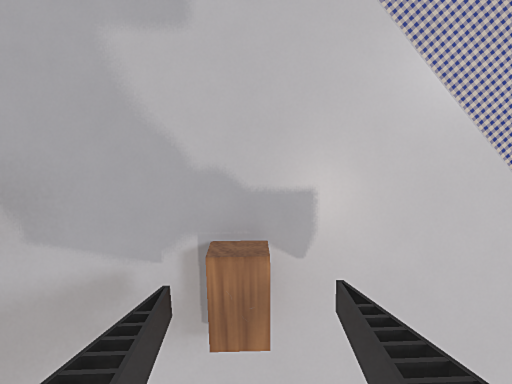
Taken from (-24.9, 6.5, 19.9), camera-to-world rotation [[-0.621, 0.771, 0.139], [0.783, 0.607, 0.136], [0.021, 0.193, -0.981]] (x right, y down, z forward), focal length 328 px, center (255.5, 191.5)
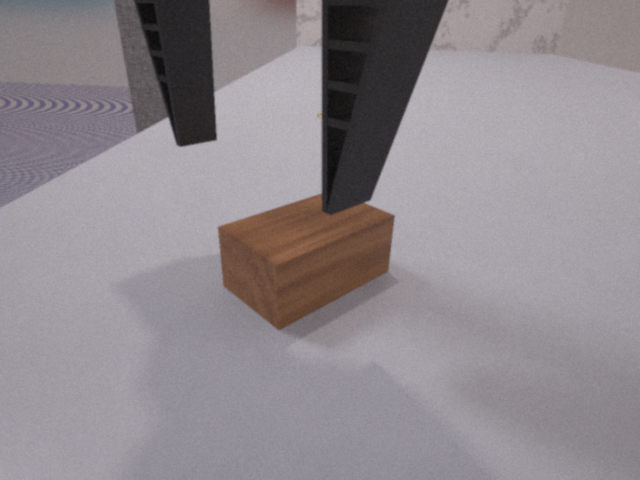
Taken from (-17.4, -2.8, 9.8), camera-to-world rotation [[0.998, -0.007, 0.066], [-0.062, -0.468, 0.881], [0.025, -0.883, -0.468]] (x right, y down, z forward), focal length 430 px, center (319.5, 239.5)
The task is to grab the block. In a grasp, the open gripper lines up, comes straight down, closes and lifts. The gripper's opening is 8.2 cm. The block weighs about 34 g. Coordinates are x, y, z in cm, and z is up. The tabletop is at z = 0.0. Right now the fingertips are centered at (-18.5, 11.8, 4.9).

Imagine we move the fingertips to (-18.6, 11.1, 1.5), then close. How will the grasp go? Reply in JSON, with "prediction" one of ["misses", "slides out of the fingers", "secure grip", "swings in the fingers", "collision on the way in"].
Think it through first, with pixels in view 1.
Open fingertips: (175, 264) and (313, 260)
Their height above the table: 1.5 cm
Way in: clear.
The fingers overlap it by 1.1 cm from their tips.
Width at the pads: 3.6 cm
Once gripped, the pads press on it head-on.
Weight: about 34 g
Center of mass: (239, 294), 2.3 cm horizontally from the middle of where it's gripped
The pads can hold that.
Answer: {"prediction": "secure grip"}
